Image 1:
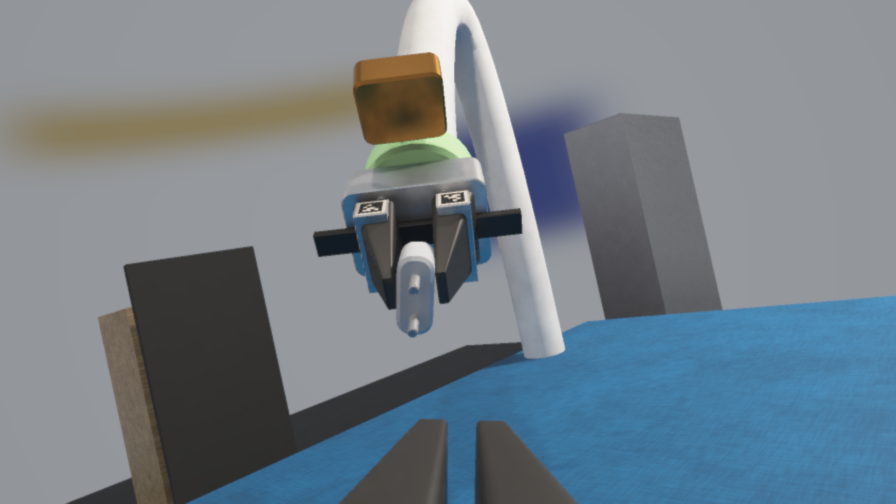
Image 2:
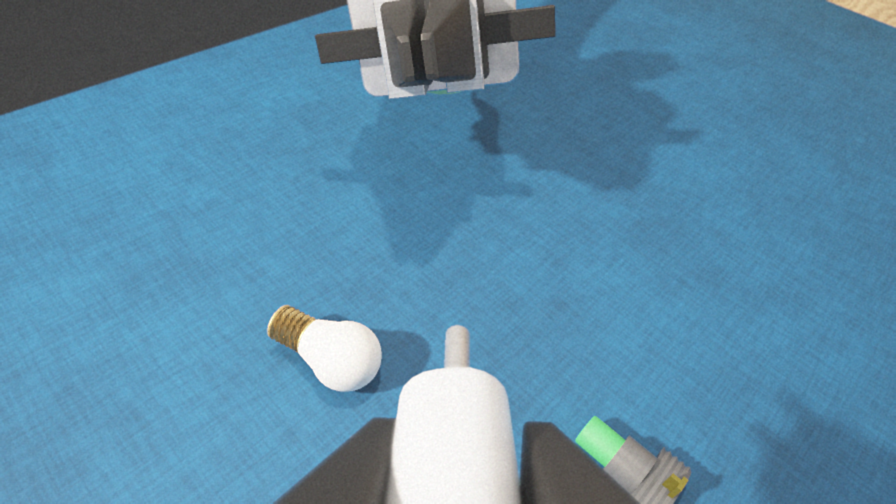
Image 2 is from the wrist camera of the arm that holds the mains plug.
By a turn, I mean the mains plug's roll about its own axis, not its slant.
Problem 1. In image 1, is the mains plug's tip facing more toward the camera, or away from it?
toward
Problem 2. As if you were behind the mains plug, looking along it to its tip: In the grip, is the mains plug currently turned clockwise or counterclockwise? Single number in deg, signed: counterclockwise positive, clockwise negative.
9
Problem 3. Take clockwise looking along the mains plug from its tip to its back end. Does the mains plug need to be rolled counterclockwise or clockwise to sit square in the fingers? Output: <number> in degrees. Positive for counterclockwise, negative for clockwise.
9
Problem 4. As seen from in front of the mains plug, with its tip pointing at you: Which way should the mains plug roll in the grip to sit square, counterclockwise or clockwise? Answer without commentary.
counterclockwise
